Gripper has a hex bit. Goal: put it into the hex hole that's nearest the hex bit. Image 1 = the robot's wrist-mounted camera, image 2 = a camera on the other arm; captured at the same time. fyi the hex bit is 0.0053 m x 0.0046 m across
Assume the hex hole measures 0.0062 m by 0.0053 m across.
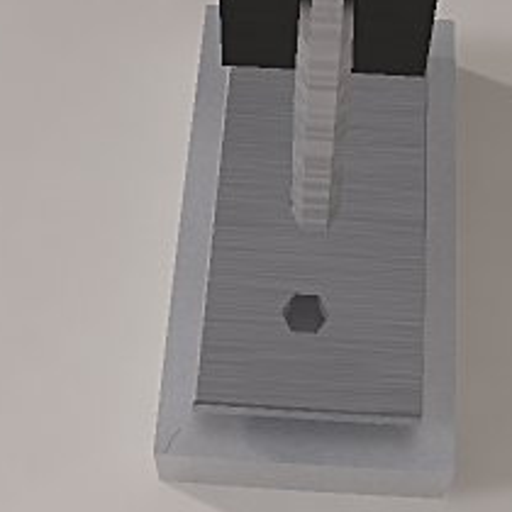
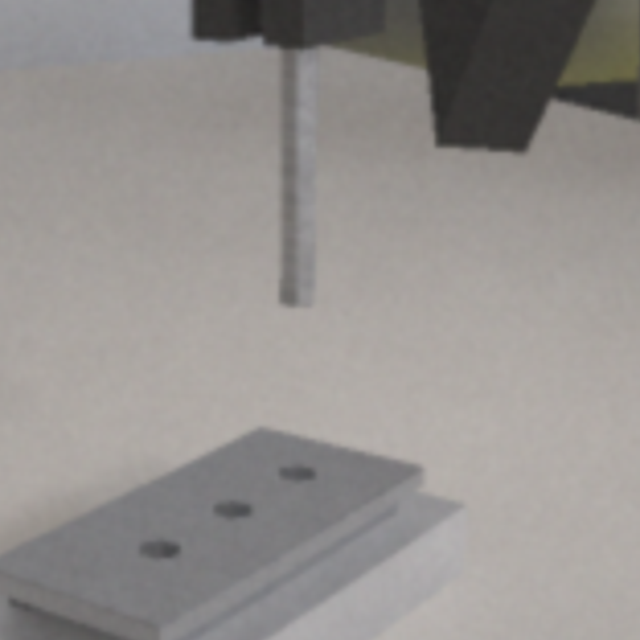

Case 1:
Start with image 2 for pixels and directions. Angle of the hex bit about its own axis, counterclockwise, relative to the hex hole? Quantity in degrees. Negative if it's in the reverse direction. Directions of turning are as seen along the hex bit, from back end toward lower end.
0.1

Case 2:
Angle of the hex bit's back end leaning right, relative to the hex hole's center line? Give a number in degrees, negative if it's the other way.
0.1
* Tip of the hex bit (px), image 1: (315, 213)
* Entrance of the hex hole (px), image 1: (305, 313)
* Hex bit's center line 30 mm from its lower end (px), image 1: (324, 47)
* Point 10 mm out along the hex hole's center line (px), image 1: (307, 277)
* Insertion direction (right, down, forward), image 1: [-0.01, 0.49, 0.87]
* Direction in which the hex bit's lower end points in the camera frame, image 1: [0.00, 0.50, 0.87]
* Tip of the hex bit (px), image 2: (297, 303)
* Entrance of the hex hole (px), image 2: (297, 473)
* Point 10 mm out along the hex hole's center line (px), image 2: (299, 405)
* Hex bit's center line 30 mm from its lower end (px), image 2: (299, 82)
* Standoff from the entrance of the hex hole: 0.025 m
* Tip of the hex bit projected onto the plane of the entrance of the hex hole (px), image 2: (293, 474)
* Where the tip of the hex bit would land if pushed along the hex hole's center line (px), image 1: (308, 310)

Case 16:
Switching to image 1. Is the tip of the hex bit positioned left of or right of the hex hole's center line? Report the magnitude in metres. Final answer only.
0.000 m
